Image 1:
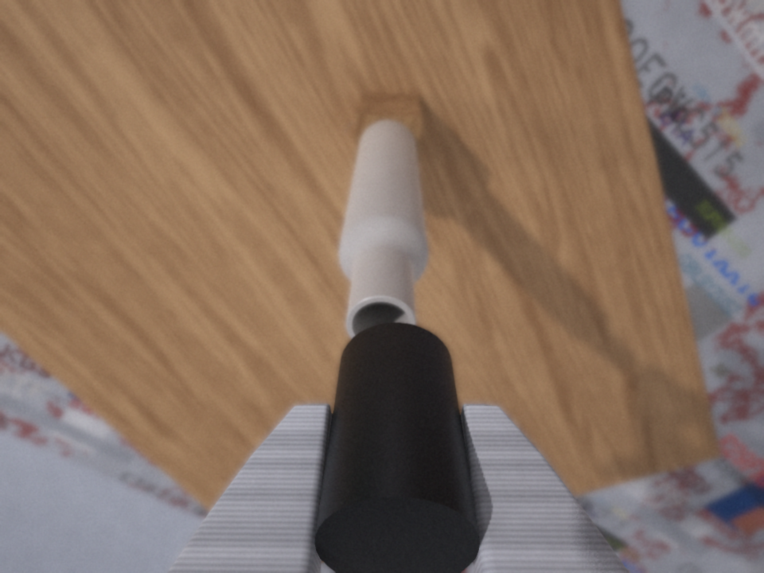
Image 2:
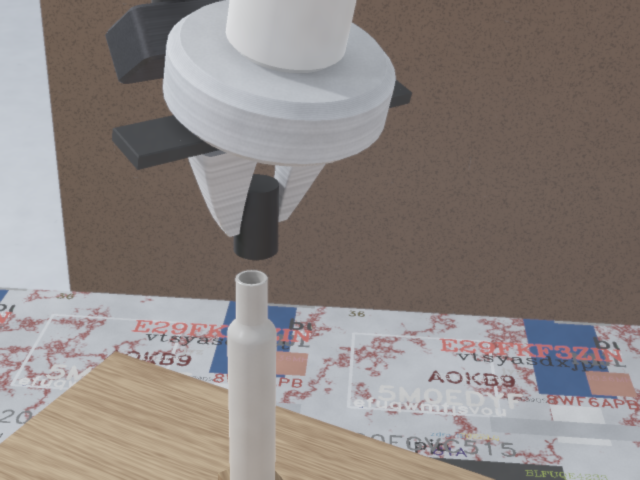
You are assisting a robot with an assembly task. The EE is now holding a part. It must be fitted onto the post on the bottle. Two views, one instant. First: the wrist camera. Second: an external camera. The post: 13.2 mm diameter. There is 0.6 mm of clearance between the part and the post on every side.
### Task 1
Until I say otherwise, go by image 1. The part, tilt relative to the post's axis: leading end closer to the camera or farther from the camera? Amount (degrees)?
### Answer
0°
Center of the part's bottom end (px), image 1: [395, 366]
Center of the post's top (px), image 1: [381, 325]
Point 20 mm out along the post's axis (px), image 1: [378, 406]
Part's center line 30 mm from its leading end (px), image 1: [396, 546]
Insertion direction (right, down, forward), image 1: [0.02, -0.54, 0.84]
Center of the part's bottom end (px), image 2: [255, 249]
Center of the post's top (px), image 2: [251, 277]
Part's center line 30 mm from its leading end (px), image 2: [255, 183]
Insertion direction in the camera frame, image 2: [-0.03, 0.89, 0.46]
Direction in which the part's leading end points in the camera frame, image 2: [-0.03, 0.89, 0.46]
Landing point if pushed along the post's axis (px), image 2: [256, 275]
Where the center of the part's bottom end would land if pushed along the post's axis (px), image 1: [395, 322]
